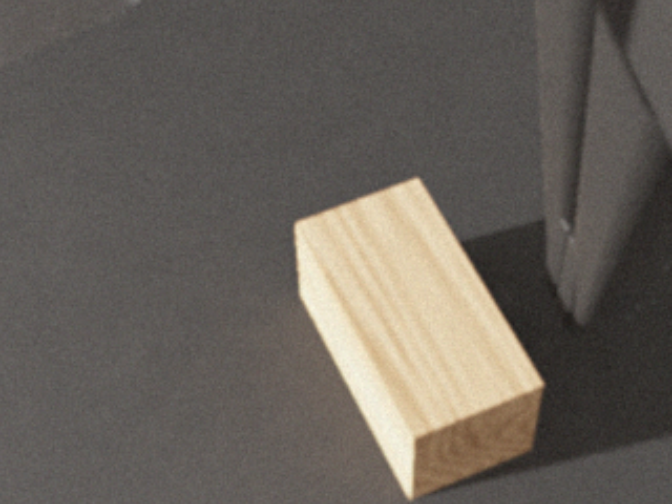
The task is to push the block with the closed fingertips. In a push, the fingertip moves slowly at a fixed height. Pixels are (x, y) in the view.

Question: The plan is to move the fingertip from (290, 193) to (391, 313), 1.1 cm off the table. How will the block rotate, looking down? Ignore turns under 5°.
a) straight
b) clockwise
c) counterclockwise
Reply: a
